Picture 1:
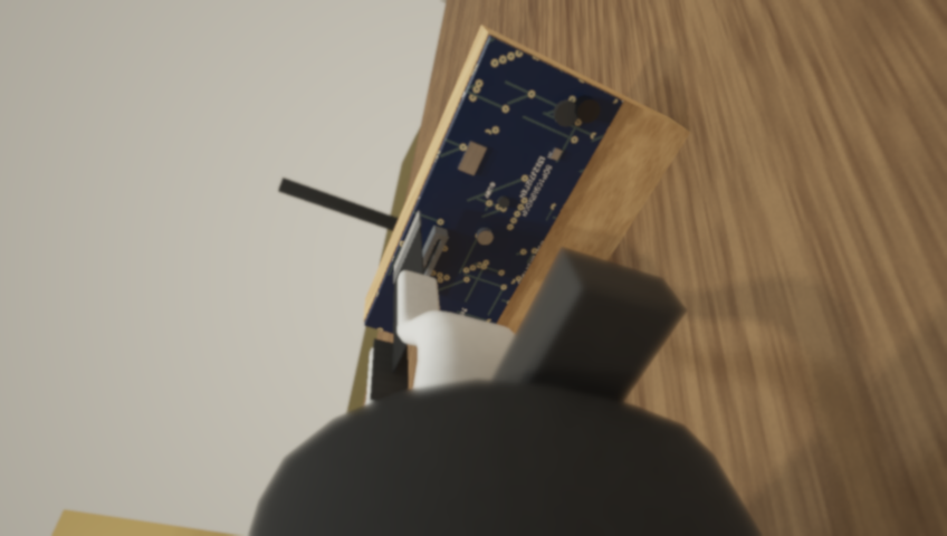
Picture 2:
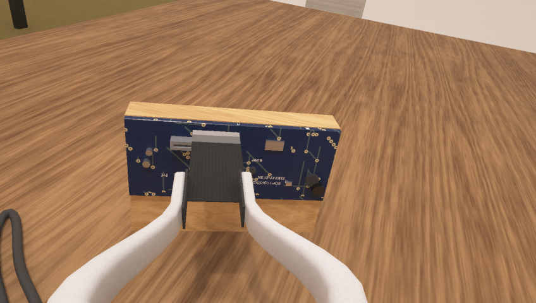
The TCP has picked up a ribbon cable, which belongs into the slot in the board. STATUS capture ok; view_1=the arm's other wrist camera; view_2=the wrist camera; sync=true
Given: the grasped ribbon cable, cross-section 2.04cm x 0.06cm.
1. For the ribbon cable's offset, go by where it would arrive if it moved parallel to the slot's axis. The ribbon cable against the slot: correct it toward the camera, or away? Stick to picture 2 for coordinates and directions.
away
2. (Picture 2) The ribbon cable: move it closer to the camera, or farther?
Farther
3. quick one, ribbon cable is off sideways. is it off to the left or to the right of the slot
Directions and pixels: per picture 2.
to the right
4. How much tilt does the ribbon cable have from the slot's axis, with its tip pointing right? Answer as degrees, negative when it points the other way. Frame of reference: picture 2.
0
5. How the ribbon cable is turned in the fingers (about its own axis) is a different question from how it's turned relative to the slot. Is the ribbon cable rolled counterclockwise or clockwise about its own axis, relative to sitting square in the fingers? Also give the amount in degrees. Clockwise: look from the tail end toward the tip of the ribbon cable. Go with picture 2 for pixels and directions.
3 degrees clockwise
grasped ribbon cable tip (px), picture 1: (406, 239)
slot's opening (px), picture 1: (426, 266)
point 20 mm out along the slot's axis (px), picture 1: (429, 302)
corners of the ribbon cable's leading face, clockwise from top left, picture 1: (417, 211), (419, 211), (396, 266), (394, 265)
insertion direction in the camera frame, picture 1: [-0.12, -0.53, 0.84]
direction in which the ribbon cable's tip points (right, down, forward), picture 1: [-0.12, -0.53, 0.84]
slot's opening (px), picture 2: (197, 147)
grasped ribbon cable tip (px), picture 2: (216, 131)
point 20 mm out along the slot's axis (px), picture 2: (195, 171)
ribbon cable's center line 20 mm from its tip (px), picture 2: (216, 155)
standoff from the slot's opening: 2.5 mm
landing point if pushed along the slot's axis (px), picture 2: (216, 129)
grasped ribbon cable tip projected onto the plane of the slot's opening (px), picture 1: (406, 235)
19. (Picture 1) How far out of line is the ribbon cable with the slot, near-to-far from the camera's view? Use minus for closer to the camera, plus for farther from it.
-11.4 mm
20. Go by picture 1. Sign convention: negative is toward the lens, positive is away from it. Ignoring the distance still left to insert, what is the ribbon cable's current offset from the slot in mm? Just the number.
-11.4
